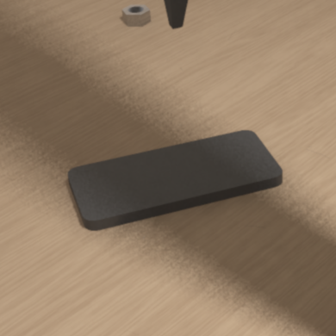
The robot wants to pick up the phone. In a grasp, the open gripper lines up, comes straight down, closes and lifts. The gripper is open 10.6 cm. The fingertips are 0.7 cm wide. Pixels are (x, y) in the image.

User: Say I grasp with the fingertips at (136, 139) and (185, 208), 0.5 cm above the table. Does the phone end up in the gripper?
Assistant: Yes.
